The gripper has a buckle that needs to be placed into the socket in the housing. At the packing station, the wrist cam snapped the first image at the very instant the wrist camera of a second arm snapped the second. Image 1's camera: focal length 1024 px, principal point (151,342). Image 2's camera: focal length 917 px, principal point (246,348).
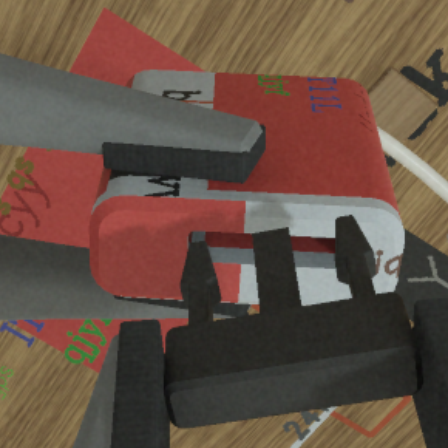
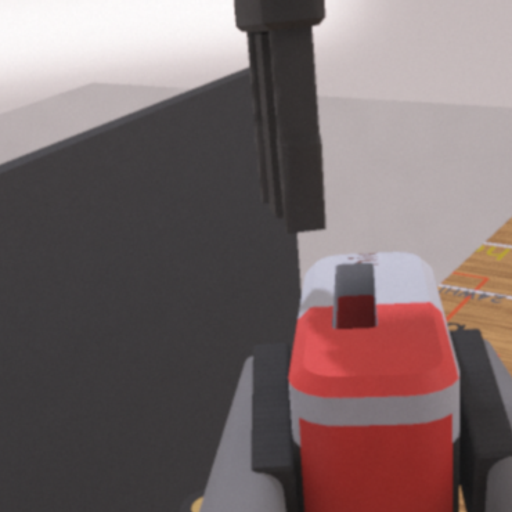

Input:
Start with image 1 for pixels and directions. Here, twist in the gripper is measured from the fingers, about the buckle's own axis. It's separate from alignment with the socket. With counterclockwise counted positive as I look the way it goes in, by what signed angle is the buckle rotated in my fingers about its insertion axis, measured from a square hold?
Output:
6°
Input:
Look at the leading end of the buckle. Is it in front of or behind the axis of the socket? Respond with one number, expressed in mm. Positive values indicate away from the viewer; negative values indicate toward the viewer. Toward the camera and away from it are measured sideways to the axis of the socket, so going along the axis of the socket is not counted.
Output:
-10
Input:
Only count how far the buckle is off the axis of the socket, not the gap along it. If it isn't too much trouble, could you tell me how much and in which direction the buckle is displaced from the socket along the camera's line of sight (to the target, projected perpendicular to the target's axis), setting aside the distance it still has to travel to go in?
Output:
10 mm toward the camera
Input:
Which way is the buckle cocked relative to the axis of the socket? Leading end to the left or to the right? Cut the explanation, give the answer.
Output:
Left
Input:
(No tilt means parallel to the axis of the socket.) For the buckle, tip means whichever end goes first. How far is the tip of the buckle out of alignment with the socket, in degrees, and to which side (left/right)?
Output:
2 degrees, left
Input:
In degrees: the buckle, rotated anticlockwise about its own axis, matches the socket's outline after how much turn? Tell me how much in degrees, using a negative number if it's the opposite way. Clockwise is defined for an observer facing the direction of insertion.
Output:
-13
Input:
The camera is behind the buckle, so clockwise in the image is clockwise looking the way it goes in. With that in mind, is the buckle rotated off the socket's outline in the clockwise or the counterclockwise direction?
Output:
It's rotated off in the counterclockwise direction.
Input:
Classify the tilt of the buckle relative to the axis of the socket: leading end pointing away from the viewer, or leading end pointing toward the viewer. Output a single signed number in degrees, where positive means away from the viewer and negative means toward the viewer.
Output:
1
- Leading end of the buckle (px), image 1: (272,243)
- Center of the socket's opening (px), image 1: (274,250)
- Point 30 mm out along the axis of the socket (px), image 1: (278,336)
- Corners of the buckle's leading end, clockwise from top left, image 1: (188,243), (353,214), (357,242), (194,270)
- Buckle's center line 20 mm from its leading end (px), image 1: (280,301)
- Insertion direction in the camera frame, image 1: [0.07, -0.57, 0.82]
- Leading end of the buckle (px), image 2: (290,213)
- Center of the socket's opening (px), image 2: (354,292)
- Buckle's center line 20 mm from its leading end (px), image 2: (280,86)
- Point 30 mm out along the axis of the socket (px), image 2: (347,110)
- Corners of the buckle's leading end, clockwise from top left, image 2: (260,200), (293,197), (327,229), (288,234)
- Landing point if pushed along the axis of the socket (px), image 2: (296,298)
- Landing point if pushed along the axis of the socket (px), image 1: (270,205)
